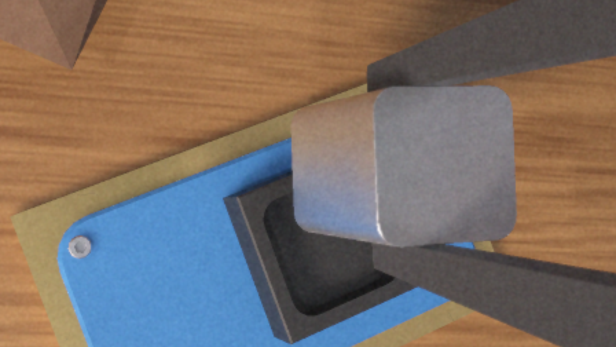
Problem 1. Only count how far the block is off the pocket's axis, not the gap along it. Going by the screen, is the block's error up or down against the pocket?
The error is up on the screen.
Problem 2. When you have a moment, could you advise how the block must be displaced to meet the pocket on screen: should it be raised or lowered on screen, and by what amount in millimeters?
Lowered, 15 mm
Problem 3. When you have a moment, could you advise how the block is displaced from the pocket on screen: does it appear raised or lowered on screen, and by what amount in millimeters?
Raised, 15 mm
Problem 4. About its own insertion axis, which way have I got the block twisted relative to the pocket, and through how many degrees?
Clockwise, through 18 degrees.
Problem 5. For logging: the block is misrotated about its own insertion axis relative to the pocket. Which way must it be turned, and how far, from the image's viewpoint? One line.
counterclockwise 18 degrees
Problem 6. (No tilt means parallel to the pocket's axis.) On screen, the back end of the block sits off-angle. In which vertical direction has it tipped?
Down
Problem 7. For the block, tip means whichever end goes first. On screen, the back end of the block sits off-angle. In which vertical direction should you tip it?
Up
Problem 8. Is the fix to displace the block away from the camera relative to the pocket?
Yes
